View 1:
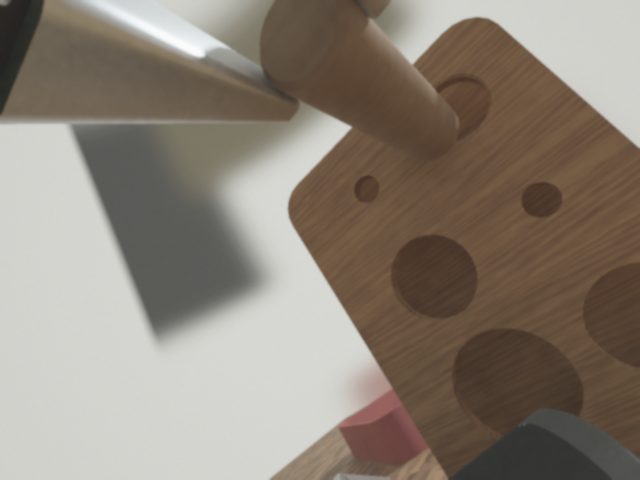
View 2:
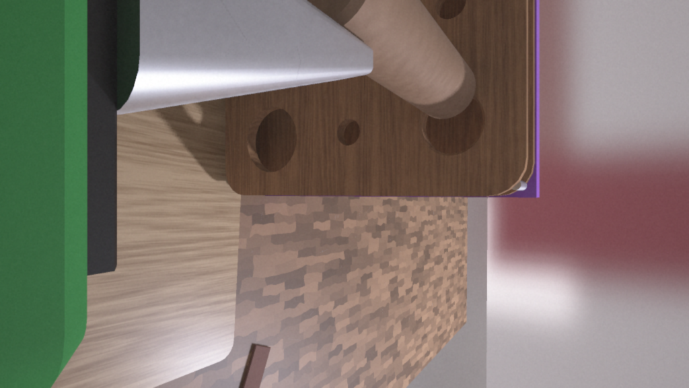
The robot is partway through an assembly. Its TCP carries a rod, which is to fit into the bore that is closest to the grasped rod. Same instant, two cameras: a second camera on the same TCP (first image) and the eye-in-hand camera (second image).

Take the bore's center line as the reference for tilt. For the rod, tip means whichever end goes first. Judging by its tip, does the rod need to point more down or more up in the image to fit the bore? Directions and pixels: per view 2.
up

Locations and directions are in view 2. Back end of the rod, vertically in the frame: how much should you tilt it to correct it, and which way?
2°, down

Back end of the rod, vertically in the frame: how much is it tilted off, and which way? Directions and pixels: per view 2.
2°, up

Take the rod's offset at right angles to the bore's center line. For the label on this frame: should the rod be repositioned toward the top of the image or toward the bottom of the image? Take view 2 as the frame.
Bottom

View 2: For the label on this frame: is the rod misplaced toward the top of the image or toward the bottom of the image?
Top

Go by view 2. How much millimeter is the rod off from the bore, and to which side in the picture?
1.5 mm to the left

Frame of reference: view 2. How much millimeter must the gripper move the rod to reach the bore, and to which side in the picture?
1.5 mm to the right
